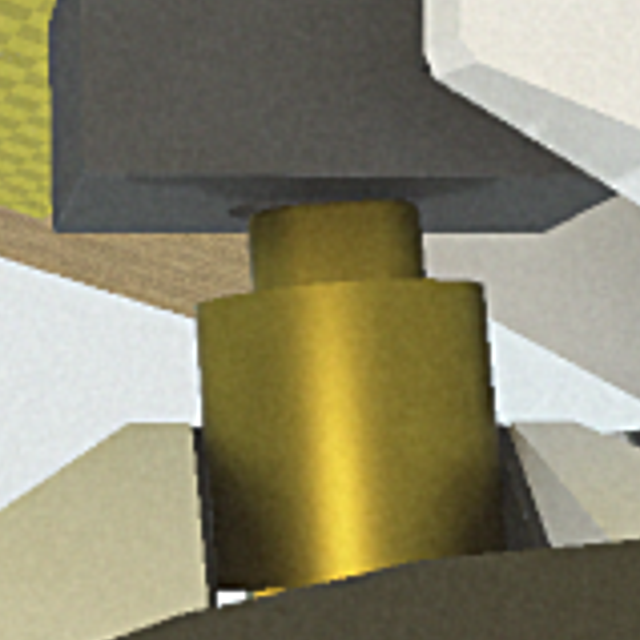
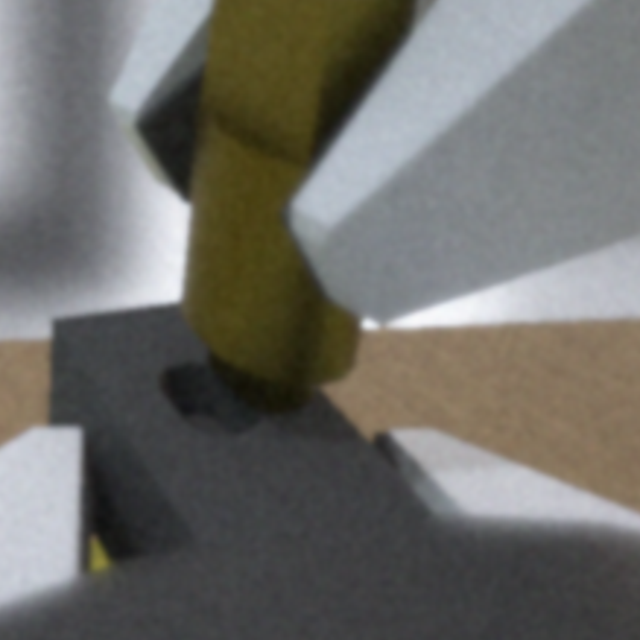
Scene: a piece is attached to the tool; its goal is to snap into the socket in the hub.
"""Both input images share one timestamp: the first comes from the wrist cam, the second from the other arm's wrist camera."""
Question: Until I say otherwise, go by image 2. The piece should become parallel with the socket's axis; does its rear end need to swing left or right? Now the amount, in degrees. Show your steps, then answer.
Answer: Leading end at (258, 380)
30 mm back along its center line: (303, 57)
If it were straight, that would be at (297, 52)
The difference has a component of 6.8 px right
At about 12.92 px/mm, that's 6.8 / 12.92 = 0.5 mm
Its rear end leans asin(0.5 / 30) = 1° that way, so its leading end points left
Final answer: 1° left

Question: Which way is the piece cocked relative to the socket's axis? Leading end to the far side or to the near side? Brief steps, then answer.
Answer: Leading end at (258, 380)
30 mm back along its center line: (303, 57)
If it were straight, that would be at (297, 52)
The difference has a component of 3.7 px to the near side
At about 3.74 px/mm, that's 3.7 / 3.74 = 1.0 mm
Its rear end leans asin(1.0 / 30) = 2° that way, so its leading end points to the far side
Final answer: Far side

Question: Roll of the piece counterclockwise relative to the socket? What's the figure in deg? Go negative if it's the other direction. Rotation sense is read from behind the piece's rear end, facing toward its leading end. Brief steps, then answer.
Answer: Across its leading end, its midline runs from (228, 388) to (287, 371)
Matched to the socket, that would run from (225, 385) to (290, 374)
So it's rolled about 8° counterclockwise
Final answer: +8

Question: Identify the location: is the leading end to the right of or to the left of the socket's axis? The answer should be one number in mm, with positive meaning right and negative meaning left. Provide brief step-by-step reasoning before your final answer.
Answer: Leading end at (258, 380), socket at (207, 398)
Gap along the axis ≈ 1.0 mm
Pushed straight in, it lands at (257, 389)
Its miss has a component of 47.9 px right
Scale that way ≈ 11.36 px/mm
Offset = 47.9 / 11.36 = 4.2 mm
Final answer: +4.2

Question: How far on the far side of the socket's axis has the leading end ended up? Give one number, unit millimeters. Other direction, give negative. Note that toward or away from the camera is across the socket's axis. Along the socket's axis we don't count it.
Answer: +2.3

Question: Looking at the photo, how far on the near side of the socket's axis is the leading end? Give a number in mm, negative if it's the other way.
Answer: -2.3

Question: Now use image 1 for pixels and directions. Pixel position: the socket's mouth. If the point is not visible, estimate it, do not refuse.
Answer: (313, 210)

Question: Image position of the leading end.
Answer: (332, 211)

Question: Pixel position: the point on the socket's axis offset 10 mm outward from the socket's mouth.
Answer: (319, 354)

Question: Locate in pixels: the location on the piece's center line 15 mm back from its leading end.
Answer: (351, 437)

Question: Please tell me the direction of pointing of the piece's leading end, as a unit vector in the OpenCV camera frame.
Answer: [-0.06, -0.98, 0.18]

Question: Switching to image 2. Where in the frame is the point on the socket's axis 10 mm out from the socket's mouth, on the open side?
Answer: (218, 297)

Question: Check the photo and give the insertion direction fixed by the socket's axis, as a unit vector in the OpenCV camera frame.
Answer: [-0.04, 0.87, 0.50]

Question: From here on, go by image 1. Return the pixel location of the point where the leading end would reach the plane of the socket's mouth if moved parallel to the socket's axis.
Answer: (332, 195)
